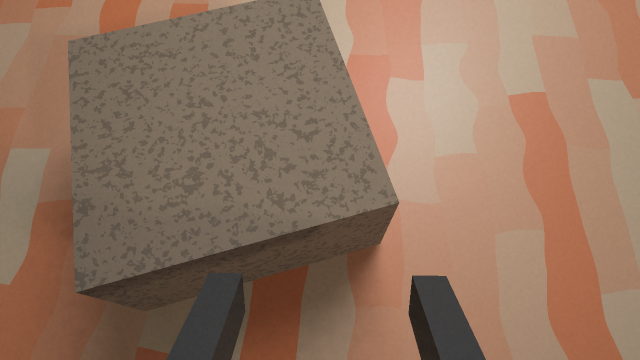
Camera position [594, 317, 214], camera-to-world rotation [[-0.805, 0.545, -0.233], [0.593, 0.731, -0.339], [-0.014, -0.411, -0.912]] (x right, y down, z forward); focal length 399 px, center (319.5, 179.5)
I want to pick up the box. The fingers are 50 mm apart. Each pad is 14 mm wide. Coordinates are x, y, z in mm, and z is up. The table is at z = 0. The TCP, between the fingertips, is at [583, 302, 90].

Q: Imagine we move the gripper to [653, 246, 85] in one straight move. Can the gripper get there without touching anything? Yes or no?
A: Yes
